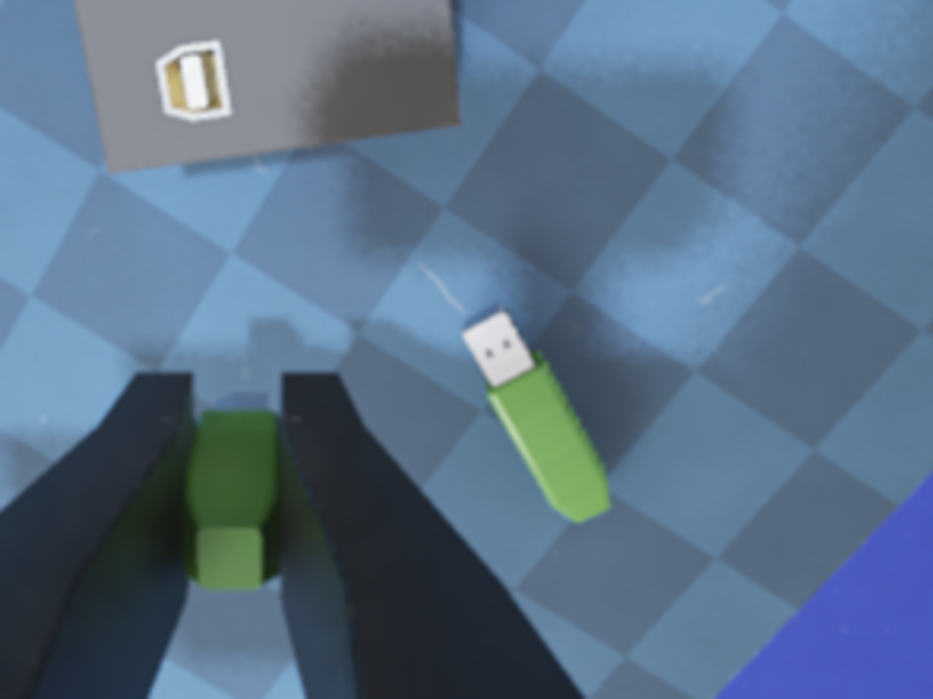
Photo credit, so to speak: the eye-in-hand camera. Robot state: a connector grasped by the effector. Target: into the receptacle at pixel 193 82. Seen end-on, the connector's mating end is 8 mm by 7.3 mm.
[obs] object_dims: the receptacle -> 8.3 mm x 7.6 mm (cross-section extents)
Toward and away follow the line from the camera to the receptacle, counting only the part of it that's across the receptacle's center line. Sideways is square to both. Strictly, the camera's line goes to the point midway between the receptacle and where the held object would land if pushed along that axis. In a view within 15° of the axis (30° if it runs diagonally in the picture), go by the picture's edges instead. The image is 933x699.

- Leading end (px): (242, 419)
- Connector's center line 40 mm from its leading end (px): (230, 542)
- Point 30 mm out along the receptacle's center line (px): (150, 113)
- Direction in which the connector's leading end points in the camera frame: [0.00, -0.36, 0.93]
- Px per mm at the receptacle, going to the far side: 7.5
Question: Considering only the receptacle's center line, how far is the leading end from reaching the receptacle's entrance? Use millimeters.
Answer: Hard to tell when looking along the axis: about 6 to 24 mm. A side view would help.
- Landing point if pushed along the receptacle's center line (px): (254, 383)
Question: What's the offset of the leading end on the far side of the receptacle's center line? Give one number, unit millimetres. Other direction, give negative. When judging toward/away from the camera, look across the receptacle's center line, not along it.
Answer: 33
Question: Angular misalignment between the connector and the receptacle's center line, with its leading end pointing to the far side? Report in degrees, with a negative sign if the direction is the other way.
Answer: 5
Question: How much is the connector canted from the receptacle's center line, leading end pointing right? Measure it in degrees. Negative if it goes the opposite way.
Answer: -3
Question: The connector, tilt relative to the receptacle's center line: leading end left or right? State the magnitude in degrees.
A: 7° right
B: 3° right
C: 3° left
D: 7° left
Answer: C
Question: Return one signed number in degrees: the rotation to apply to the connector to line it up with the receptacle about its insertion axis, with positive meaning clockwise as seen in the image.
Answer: -8
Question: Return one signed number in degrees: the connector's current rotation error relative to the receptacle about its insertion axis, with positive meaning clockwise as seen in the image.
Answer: 8
